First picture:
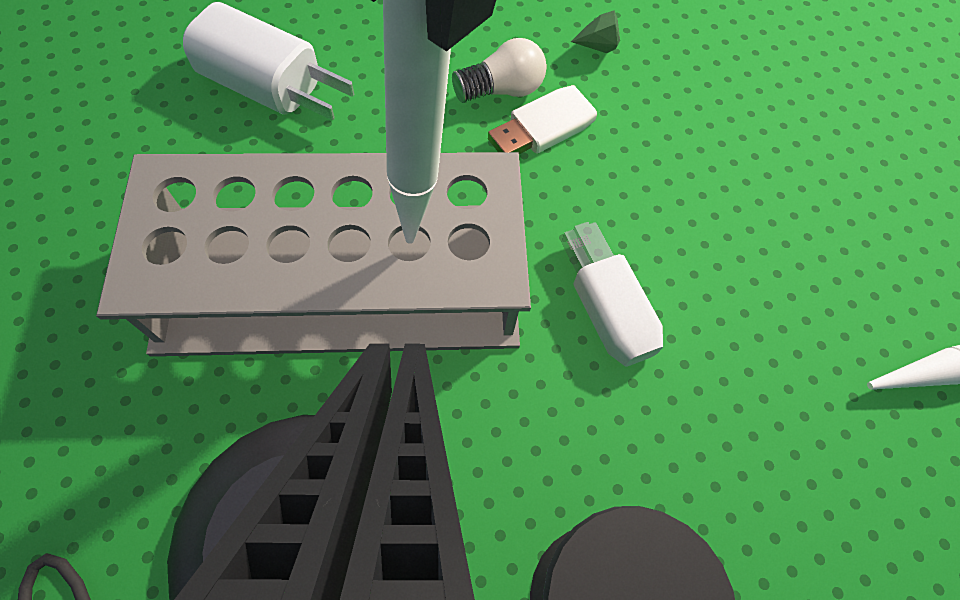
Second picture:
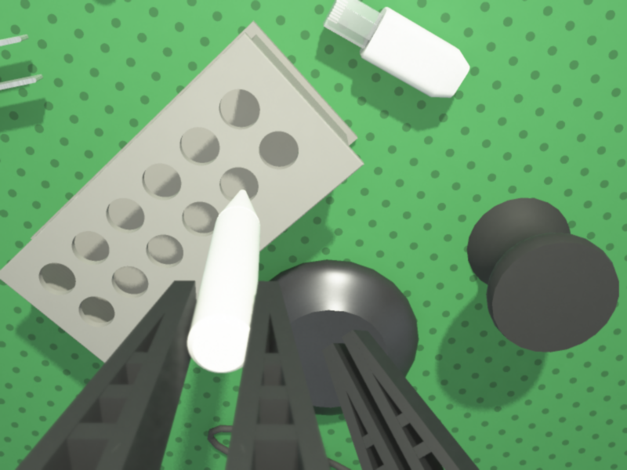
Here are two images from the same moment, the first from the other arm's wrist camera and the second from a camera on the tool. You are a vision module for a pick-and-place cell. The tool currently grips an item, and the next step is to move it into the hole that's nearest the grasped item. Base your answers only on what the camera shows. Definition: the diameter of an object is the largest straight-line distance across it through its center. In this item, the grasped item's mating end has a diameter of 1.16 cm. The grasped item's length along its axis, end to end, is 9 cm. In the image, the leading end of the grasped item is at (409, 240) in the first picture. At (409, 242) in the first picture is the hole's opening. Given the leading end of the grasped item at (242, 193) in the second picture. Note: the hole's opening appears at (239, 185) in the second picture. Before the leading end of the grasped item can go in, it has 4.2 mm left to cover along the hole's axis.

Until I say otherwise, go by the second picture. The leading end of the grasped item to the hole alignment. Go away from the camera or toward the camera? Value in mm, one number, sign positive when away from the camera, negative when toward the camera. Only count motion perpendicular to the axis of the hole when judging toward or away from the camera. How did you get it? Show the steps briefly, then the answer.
The second picture: tip at (242, 193), hole at (239, 185)
The first picture: tip at (409, 240), hole at (409, 242)
Let g be the gap along the axis, d the offset away from the second picture's camera, and s the offset to the right in the second picture
s ≈ 1.7 mm
In the second picture it looks 2.0 mm out along the axis: 0.35 g + 0.94 d - 0.01 s = 2.0
In the first picture it looks 0.6 mm out along the axis: 0.5 g - 0.36 d - 0.79 s = 0.6
Solving: g = 4.3 mm, d = 0.6 mm
=> -0.6
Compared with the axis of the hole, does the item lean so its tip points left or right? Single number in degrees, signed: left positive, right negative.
2
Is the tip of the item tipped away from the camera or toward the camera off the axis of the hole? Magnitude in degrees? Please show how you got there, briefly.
If it were straight, the item would be seen about 21° from end-on
It's seen about 17° from end-on
Its tail end leans 21 - 17 = 4° toward the camera, so its tip points away from the camera
=> away, 4°
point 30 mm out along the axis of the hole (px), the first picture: (401, 179)
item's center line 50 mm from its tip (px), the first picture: (414, 115)
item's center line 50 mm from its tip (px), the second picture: (233, 257)
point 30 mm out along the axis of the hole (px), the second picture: (227, 223)
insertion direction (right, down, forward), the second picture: [0.00, -0.41, 0.91]
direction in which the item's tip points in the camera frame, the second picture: [-0.06, -0.36, 0.93]
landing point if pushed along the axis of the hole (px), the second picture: (243, 188)
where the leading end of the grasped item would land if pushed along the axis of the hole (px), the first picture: (410, 247)
